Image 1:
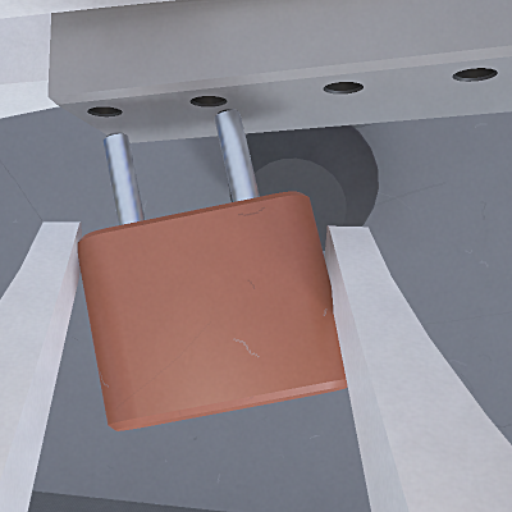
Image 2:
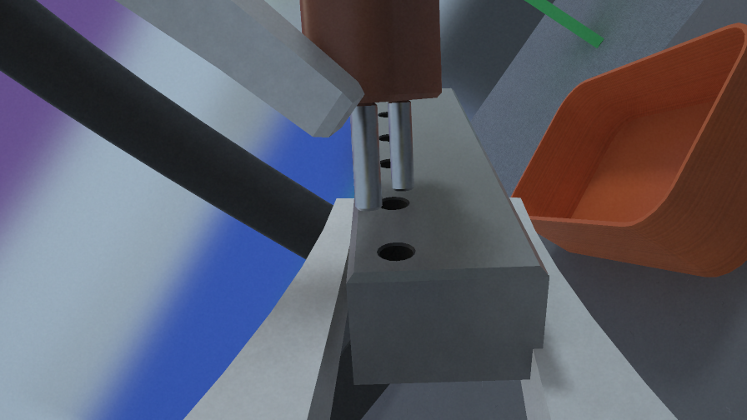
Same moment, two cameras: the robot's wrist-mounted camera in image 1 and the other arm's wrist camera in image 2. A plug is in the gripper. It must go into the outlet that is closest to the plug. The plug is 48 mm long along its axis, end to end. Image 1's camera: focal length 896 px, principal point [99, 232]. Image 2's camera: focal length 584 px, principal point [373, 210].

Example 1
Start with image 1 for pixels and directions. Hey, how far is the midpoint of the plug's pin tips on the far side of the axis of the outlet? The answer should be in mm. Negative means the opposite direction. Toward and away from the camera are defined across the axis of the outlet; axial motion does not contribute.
-2

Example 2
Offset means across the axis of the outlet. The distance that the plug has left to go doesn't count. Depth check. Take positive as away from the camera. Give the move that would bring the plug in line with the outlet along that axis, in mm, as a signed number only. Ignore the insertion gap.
+2

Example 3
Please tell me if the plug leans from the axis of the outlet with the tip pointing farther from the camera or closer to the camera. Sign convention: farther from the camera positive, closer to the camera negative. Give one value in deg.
+6

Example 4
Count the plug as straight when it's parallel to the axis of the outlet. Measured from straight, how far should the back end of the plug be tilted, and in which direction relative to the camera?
6°, away from the camera

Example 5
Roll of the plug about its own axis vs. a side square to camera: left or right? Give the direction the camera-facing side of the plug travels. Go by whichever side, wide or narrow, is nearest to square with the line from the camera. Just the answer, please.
Right

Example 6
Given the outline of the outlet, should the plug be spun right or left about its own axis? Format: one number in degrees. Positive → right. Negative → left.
-19

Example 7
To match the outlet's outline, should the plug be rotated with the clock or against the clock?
against

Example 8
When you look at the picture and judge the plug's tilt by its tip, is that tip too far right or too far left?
The tip is too far left.

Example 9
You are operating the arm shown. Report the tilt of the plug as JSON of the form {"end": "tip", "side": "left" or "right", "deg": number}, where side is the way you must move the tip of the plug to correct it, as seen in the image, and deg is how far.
{"end": "tip", "side": "right", "deg": 12}

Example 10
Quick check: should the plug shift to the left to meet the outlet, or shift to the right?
It should shift to the left.

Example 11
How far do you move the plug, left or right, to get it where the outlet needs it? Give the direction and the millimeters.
3 mm left

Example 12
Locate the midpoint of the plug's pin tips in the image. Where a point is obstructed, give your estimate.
[170, 124]

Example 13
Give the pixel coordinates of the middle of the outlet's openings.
[155, 106]

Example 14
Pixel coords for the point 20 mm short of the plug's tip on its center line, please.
[194, 238]

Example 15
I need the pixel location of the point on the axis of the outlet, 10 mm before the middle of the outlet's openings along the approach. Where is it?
[153, 163]

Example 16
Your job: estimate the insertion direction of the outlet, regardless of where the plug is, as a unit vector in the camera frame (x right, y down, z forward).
[0.03, -0.99, 0.15]

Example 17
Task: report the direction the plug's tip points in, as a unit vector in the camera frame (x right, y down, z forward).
[-0.18, -0.95, 0.26]

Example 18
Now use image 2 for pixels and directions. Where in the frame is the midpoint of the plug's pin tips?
[387, 198]

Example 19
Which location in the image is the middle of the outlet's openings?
[394, 225]

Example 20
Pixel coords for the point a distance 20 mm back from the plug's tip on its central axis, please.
[381, 83]

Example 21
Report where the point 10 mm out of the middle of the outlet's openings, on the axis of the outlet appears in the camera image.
[392, 171]

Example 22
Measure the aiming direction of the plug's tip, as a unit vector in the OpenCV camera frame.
[0.05, 0.98, 0.19]

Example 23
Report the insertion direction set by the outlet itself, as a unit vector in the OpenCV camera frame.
[0.05, 0.91, 0.42]

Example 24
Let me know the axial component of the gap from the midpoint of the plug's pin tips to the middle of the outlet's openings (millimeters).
4

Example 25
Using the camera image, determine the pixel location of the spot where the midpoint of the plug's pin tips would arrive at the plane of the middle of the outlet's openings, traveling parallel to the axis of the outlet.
[388, 217]

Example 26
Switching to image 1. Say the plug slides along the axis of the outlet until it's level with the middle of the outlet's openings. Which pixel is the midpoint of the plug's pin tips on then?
[171, 103]

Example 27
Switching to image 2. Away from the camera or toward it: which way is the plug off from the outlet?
away

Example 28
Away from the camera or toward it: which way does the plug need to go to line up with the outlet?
toward

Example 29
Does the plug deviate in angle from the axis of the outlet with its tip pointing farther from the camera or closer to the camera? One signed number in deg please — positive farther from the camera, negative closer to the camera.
-14

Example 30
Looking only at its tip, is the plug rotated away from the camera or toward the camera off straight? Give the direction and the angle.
Toward the camera, 14°
